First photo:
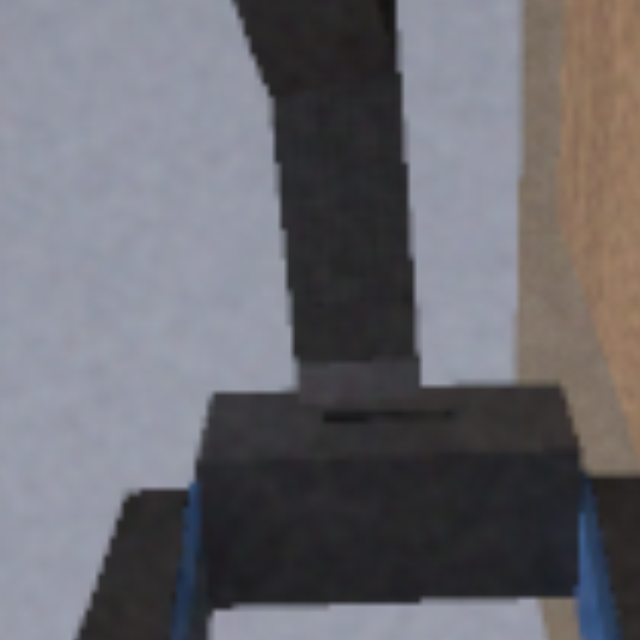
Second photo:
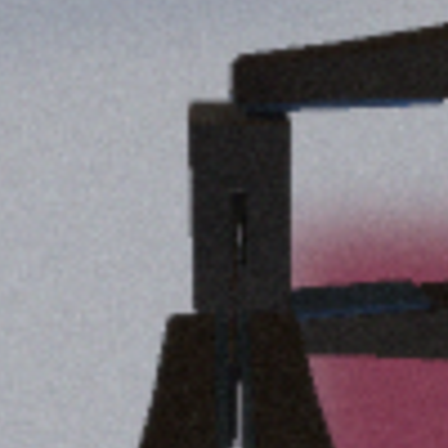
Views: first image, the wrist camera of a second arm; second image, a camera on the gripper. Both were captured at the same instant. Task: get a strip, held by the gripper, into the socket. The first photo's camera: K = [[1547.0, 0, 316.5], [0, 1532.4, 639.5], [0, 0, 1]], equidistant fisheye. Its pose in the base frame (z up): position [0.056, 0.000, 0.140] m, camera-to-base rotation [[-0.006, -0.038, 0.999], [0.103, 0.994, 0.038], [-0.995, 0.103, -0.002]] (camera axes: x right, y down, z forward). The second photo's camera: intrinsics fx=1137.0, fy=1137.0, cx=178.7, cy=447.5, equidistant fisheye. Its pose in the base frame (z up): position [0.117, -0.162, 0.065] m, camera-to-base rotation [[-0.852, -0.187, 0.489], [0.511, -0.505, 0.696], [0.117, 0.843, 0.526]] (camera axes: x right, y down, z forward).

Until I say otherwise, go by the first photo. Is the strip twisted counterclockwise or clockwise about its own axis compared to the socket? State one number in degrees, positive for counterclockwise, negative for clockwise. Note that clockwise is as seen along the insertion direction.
0.8

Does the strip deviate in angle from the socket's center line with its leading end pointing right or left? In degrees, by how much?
Right, 1.6°

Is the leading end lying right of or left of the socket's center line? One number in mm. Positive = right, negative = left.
-3

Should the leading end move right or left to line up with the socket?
Right
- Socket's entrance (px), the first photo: (390, 415)
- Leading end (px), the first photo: (359, 399)
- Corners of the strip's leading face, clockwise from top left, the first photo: (298, 401), (420, 392), (421, 397), (298, 405)
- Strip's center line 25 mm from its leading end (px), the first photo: (339, 142)
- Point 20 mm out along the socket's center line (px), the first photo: (382, 214)
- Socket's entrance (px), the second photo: (238, 227)
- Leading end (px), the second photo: (237, 248)
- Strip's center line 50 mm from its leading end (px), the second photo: (232, 404)
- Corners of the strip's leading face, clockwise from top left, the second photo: (232, 213), (240, 213), (242, 281), (234, 281)
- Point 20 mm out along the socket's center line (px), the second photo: (241, 273)
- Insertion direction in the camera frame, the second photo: [0.03, -0.50, 0.86]
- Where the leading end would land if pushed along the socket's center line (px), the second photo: (237, 244)
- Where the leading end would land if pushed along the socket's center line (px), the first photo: (360, 415)

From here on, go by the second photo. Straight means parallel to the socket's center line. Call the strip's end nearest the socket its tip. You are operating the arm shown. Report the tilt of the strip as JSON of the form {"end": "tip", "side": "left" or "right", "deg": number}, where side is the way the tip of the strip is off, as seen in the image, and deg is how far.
{"end": "tip", "side": "right", "deg": 2.0}

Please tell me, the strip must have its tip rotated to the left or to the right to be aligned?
To the left.

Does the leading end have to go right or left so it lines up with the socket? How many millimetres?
0 mm
